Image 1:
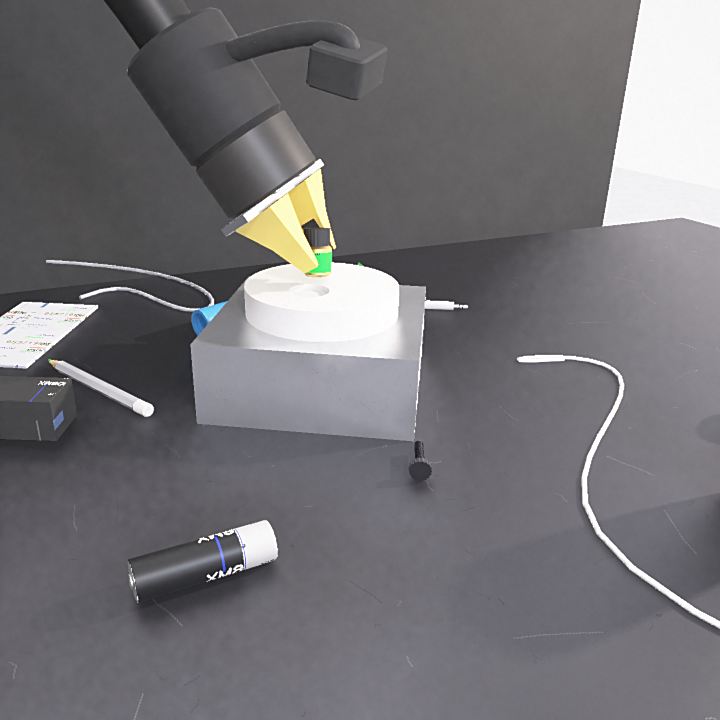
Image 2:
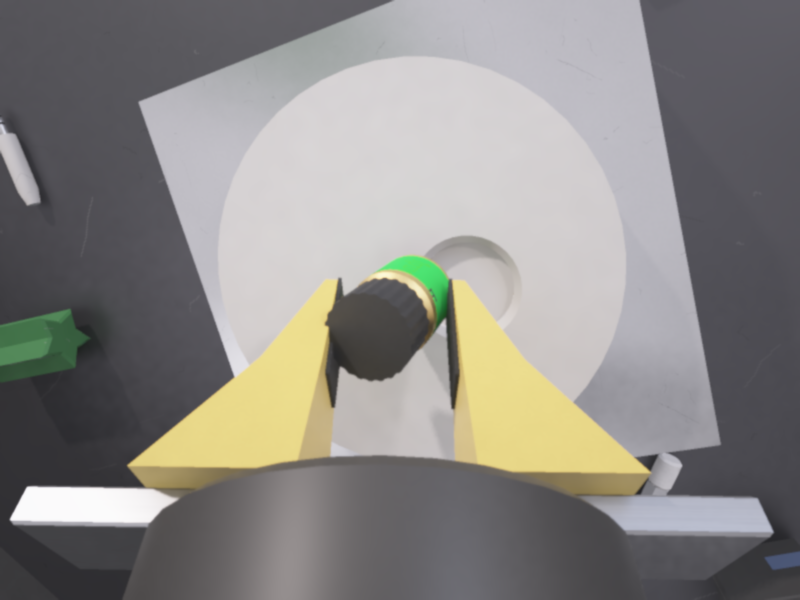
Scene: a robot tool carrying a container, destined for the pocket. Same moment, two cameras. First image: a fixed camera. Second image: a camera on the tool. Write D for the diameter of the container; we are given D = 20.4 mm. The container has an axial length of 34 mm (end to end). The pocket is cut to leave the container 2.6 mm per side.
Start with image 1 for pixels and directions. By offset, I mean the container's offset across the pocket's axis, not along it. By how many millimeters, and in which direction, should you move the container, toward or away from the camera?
11 mm toward the camera
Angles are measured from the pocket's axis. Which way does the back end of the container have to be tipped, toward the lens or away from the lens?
Toward the lens
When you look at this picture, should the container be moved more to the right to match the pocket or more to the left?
left
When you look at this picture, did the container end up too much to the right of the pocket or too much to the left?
right
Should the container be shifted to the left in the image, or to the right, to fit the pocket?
It should be shifted to the left.
